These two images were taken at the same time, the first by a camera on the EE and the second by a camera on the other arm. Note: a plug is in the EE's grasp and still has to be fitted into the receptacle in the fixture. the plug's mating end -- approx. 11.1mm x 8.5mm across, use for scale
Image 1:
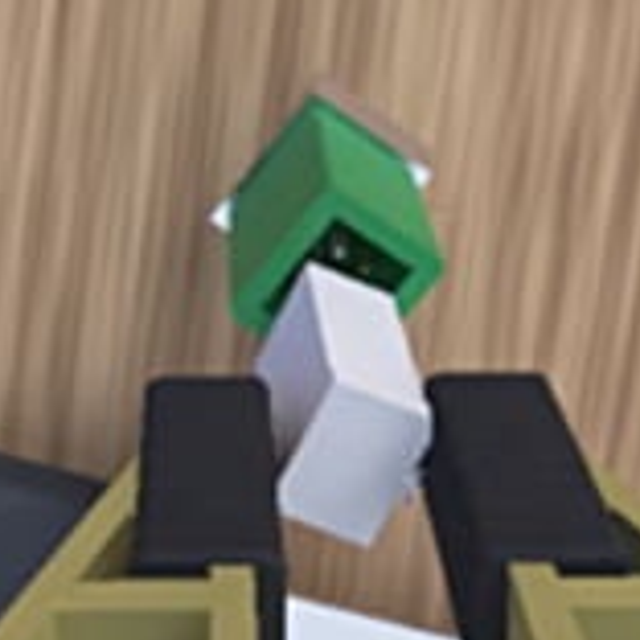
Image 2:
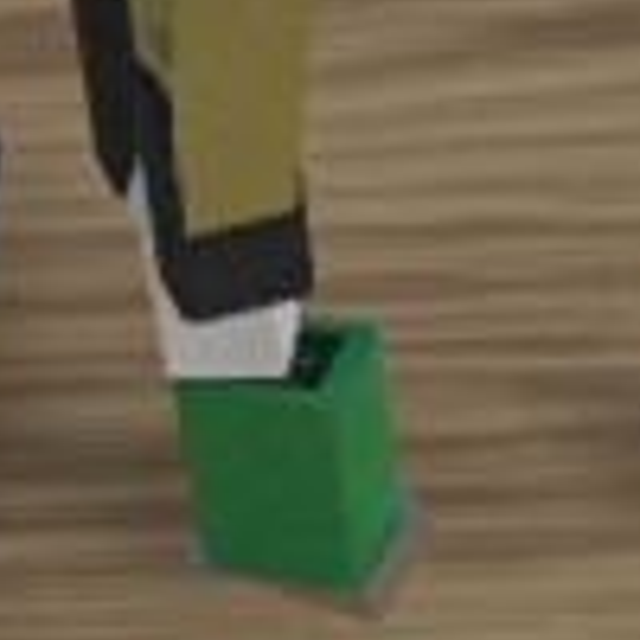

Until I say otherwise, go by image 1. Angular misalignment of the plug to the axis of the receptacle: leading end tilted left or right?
Left
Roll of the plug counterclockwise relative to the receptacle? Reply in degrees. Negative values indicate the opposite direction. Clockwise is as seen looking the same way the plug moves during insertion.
12
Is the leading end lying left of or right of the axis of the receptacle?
Left
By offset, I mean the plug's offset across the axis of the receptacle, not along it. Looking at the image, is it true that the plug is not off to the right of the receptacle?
Yes
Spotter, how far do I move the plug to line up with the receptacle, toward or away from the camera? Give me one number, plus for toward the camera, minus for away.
+3 mm
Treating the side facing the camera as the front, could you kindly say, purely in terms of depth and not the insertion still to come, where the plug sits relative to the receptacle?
Behind it
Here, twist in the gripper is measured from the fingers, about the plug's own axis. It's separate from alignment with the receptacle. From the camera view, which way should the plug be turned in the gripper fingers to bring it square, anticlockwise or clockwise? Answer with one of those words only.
anticlockwise
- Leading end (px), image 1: [322, 327]
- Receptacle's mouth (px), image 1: [336, 289]
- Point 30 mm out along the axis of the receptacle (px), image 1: [372, 488]
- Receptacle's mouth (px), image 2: [274, 355]
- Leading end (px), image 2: [234, 351]
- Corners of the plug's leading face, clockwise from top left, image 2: [184, 324], [299, 322], [286, 379], [169, 380]
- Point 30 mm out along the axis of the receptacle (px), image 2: [233, 81]
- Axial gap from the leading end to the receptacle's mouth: 1 mm
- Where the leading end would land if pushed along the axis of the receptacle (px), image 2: [235, 357]
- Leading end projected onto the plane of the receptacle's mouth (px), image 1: [322, 323]
